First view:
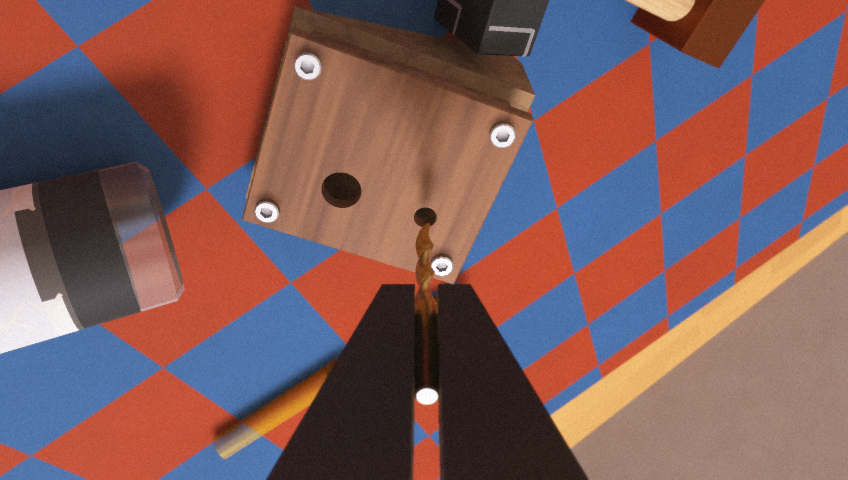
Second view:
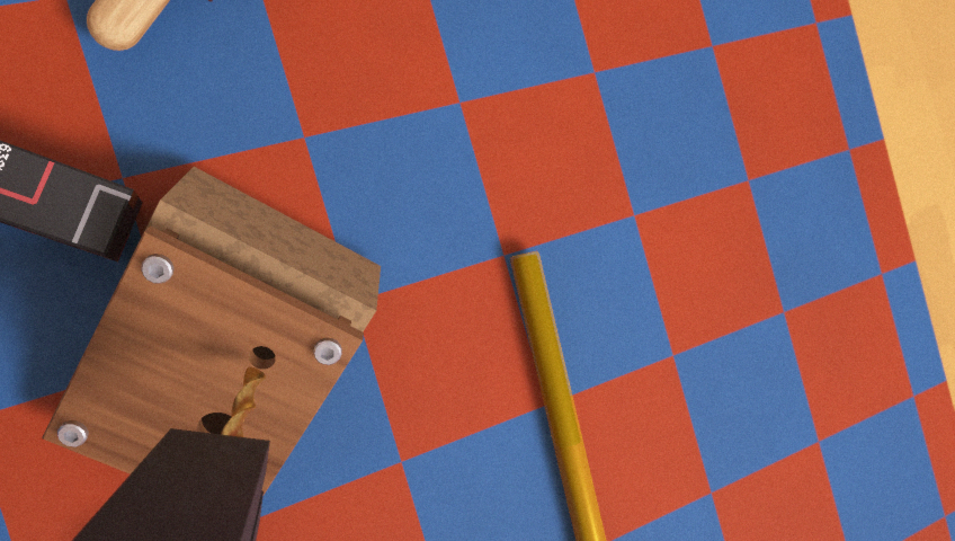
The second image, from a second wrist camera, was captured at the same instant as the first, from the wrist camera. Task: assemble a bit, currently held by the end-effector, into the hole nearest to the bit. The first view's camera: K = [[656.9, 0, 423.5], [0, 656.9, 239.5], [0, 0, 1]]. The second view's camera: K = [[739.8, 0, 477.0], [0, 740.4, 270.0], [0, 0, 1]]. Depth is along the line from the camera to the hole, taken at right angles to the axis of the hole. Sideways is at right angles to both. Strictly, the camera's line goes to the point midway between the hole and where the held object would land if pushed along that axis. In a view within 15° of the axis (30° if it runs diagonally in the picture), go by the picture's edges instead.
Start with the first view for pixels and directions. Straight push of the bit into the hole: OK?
Yes. It's lined up and straight, so push it straight in.
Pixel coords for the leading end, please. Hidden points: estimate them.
(424, 230)
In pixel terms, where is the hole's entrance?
(425, 217)
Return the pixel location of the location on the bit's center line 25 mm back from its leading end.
(425, 291)
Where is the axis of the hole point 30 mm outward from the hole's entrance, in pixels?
(425, 288)
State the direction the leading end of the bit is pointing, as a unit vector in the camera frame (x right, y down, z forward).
[-0.01, -0.53, 0.85]
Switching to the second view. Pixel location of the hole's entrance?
(262, 357)
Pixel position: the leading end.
(256, 372)
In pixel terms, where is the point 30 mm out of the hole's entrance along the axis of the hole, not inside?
(231, 441)
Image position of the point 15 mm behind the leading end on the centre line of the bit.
(241, 413)
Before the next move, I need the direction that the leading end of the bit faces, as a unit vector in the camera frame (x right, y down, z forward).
[-0.08, -0.39, 0.92]
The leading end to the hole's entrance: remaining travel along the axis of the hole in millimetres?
6.1 mm
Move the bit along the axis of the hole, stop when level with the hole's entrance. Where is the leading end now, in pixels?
(261, 358)
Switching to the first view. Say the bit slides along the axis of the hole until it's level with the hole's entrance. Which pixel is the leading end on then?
(424, 217)
